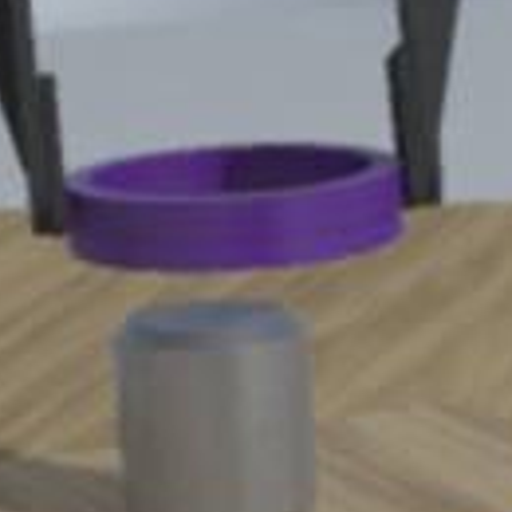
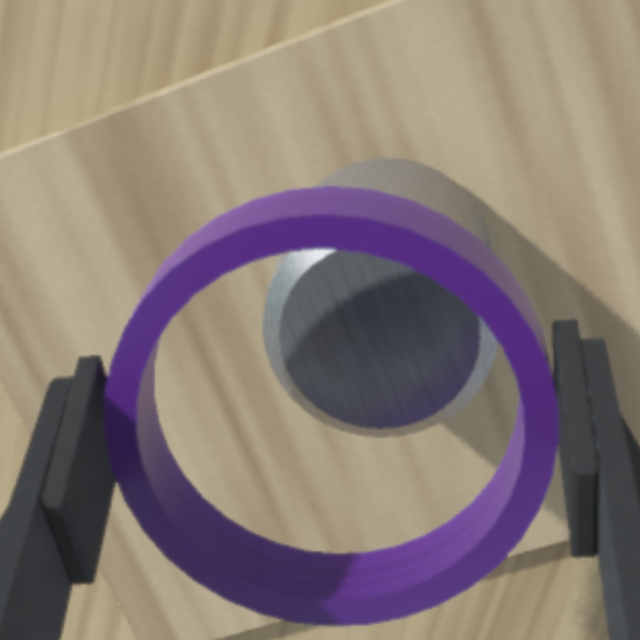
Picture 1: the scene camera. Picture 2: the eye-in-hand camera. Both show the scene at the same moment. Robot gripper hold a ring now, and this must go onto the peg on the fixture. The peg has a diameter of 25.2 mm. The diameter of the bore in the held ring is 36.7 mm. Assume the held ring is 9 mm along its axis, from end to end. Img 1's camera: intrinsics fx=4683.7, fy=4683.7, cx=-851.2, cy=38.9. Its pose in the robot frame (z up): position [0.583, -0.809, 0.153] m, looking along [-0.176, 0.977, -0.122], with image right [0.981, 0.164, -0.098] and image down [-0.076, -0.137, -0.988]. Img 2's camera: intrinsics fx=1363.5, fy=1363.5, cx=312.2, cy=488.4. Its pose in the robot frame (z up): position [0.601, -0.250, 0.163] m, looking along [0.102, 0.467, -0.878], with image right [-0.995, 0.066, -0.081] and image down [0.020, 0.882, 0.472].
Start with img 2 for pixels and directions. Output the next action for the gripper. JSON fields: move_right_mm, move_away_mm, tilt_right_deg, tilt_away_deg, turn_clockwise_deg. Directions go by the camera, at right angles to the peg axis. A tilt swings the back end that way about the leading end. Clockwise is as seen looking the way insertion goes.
{"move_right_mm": 3.7, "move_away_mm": -3.2, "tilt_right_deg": 0, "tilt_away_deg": 0, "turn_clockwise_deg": 0}
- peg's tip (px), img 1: (207, 314)
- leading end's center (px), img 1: (234, 241)
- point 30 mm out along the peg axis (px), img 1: (191, 87)
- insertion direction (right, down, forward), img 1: [0.10, 0.99, 0.12]
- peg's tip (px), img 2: (379, 338)
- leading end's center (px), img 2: (334, 396)
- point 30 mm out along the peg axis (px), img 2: (365, 469)
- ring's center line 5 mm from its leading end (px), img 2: (331, 417)
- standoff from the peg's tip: 9.0 mm
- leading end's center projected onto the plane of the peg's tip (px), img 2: (340, 361)
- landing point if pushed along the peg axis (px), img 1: (239, 308)
